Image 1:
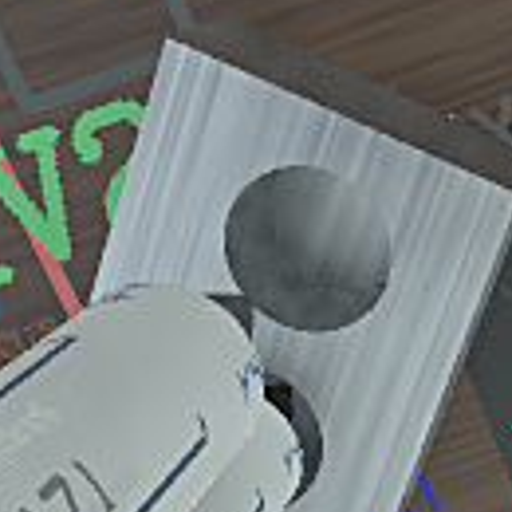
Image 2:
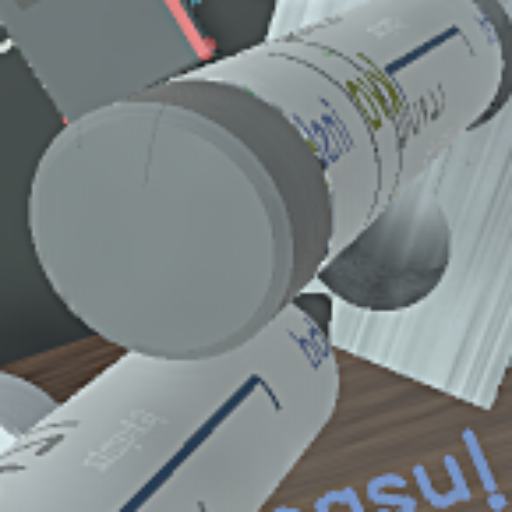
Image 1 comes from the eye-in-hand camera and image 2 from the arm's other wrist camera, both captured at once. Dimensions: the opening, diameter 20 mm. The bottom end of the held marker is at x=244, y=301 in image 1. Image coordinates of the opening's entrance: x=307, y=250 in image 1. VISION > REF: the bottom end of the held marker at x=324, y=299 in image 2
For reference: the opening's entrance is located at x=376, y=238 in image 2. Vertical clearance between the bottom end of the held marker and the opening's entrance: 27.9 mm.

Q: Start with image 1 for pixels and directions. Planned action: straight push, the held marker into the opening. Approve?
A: Yes. It's lined up and straight, so guide it straight in.
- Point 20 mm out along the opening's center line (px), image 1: x=265, y=291
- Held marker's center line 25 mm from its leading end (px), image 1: x=174, y=369
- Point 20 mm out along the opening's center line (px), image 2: x=339, y=276
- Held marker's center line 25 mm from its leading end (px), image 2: x=260, y=364
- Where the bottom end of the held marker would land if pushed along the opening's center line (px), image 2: x=376, y=244
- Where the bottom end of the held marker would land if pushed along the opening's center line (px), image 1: x=307, y=244
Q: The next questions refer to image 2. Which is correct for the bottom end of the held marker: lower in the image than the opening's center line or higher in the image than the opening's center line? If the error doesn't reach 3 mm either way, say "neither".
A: neither
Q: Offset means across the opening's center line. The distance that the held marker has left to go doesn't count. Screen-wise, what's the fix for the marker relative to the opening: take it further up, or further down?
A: Take it further up on the screen.
